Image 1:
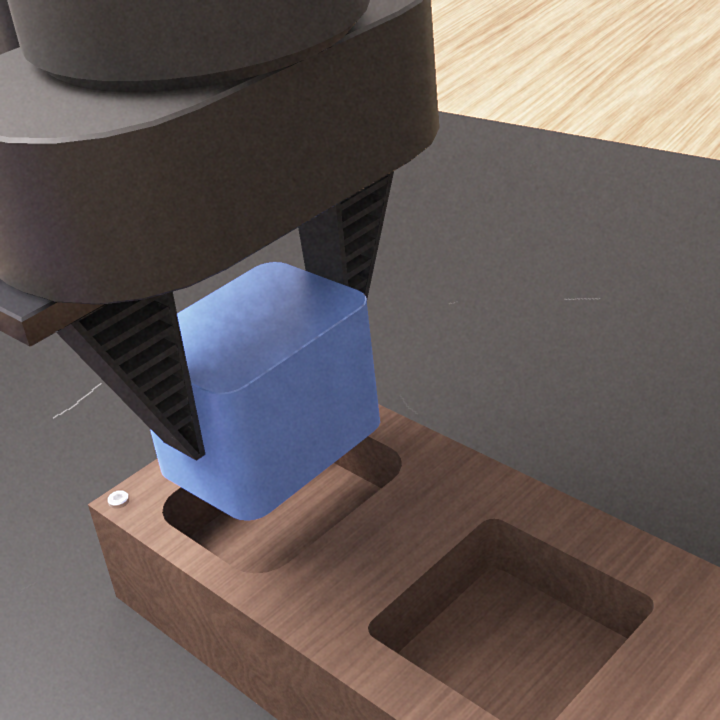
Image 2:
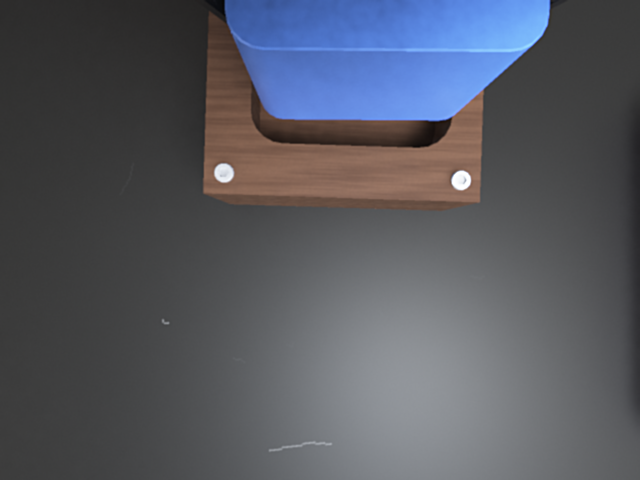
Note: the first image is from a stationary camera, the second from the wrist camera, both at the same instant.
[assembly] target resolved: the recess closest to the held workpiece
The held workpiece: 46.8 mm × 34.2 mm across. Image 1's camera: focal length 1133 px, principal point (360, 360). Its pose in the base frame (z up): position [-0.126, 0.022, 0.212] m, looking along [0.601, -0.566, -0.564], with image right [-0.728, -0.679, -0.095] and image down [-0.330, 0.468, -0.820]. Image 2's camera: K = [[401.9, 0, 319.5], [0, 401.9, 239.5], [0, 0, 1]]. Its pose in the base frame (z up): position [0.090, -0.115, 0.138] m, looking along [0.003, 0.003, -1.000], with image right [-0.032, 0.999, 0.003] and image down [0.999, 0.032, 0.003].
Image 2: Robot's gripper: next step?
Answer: It's lined up and straight, so push it straight in.
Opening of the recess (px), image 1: (283, 485)
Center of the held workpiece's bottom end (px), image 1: (272, 444)
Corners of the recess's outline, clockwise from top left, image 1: (147, 510), (302, 403), (416, 460), (260, 585)
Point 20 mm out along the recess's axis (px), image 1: (272, 420)
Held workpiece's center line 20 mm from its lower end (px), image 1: (259, 376)
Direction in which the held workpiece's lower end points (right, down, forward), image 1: [0.10, 0.82, 0.56]
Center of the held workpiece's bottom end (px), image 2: (362, 45)
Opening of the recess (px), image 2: (353, 68)
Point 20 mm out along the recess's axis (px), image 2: (361, 28)
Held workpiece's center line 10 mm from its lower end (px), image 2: (367, 22)
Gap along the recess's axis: 13 mm
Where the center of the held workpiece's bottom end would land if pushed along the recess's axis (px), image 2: (356, 69)
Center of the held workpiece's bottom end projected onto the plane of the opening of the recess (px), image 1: (279, 486)
